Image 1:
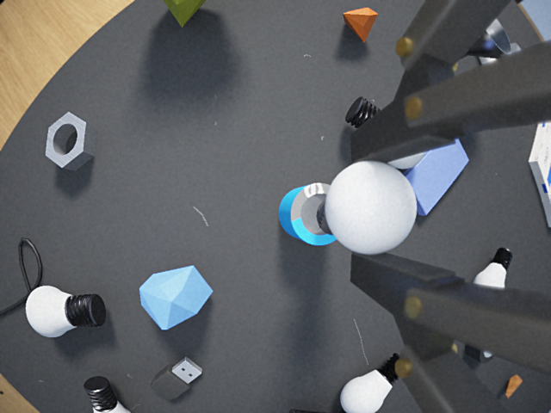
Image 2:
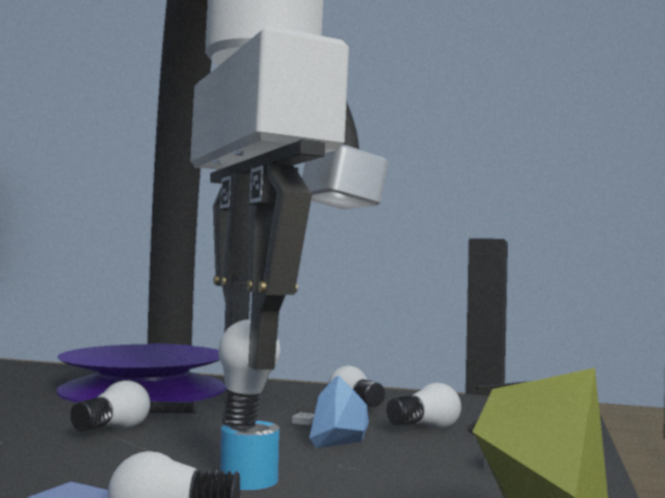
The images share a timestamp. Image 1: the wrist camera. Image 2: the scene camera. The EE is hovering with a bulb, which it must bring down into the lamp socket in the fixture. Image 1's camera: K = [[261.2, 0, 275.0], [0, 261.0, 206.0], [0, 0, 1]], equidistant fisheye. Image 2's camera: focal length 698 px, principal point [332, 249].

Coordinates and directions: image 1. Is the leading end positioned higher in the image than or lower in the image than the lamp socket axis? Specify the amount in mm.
Lower, 0.5 mm

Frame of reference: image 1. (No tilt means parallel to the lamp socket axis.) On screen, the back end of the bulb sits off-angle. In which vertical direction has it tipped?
Up

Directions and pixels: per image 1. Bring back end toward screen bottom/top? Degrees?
Toward screen bottom, 6°

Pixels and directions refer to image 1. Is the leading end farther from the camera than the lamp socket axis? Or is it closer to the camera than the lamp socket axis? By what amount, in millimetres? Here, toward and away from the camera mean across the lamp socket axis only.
Farther, 5.6 mm

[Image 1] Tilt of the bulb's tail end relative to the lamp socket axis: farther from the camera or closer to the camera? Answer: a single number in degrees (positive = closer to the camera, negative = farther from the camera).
6
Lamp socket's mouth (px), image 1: [320, 214]
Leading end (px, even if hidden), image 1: [334, 216]
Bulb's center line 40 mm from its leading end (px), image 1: [378, 205]
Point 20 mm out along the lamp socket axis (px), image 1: [340, 215]
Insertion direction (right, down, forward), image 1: [-0.19, 0.00, 0.98]
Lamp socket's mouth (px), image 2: [250, 427]
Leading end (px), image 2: [238, 424]
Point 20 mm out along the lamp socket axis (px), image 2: [251, 385]
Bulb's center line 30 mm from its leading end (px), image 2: [247, 361]
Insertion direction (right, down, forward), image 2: [-0.02, 1.00, -0.01]
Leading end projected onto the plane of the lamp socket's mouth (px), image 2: [238, 428]
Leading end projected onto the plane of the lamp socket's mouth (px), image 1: [332, 216]

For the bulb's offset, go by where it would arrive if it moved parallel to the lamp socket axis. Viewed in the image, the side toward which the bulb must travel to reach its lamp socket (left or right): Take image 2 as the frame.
Right
